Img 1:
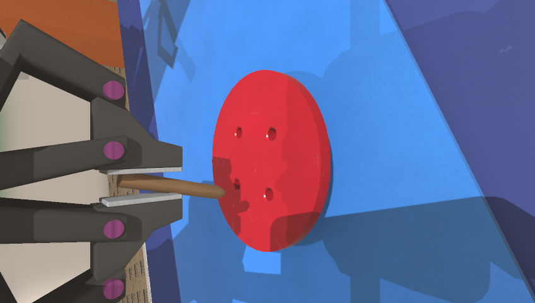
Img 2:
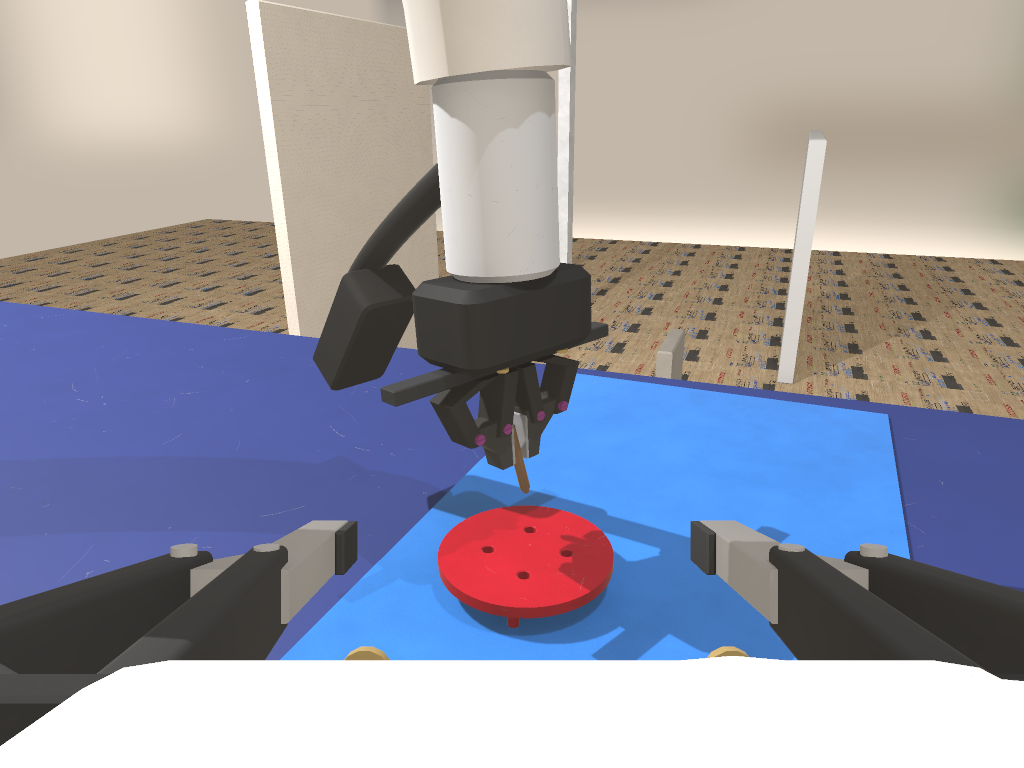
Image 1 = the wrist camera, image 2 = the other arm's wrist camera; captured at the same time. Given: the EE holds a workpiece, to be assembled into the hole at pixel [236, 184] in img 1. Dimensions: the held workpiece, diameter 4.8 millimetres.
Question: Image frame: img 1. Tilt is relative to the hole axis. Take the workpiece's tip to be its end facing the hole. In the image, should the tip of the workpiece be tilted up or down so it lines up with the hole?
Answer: up

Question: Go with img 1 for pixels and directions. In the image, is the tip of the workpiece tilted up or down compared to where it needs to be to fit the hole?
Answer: down

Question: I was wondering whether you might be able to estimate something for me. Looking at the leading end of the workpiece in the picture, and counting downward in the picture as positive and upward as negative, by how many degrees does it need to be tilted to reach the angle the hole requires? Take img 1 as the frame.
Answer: -12°

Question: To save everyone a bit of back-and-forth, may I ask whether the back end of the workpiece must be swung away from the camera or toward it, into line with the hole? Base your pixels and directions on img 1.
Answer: Away

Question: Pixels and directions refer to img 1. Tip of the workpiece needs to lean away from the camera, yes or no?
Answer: No

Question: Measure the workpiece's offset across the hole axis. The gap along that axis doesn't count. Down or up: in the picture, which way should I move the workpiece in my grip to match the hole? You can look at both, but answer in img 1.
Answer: up

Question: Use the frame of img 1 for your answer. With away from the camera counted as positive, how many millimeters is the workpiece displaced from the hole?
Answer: -24.4 mm
